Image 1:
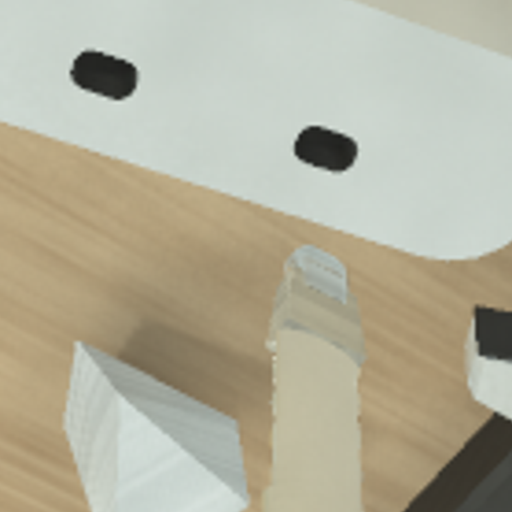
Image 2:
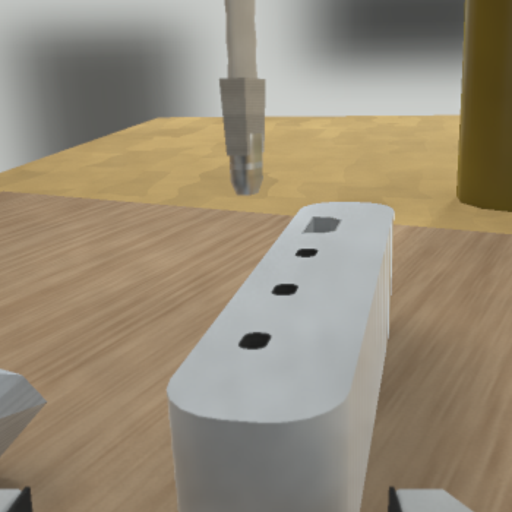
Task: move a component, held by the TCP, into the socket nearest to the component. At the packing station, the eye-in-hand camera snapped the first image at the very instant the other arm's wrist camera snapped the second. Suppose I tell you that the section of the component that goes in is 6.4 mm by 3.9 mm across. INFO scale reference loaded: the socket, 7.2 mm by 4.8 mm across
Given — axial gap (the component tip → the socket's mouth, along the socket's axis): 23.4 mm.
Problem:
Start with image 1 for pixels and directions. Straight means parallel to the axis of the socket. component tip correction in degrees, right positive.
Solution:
-5
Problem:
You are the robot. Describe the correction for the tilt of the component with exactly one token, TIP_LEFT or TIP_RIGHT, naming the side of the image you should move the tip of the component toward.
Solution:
TIP_LEFT
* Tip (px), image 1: [316, 260]
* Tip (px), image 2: [247, 193]
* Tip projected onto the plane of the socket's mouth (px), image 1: [298, 148]
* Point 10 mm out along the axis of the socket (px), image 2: [252, 282]
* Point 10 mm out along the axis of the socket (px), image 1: [334, 194]
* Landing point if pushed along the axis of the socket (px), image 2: [253, 333]
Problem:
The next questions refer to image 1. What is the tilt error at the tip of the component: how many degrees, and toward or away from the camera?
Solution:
2° away from the camera
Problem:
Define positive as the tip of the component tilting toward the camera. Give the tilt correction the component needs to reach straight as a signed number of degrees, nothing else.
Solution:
2
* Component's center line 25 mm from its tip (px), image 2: [240, 17]
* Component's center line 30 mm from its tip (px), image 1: [316, 437]
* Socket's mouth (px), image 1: [325, 149]
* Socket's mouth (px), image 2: [255, 340]
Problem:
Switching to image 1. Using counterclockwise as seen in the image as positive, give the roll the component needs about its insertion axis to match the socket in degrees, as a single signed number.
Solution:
8
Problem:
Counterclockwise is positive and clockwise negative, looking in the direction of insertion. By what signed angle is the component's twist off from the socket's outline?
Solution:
-8°
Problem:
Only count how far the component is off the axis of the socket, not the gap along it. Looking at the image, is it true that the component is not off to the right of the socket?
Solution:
Yes
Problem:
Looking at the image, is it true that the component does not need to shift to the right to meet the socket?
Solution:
No
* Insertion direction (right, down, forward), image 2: [0.03, 0.92, 0.40]
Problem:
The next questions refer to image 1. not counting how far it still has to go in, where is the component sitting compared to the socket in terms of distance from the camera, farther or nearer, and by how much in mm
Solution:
nearer, 0.7 mm
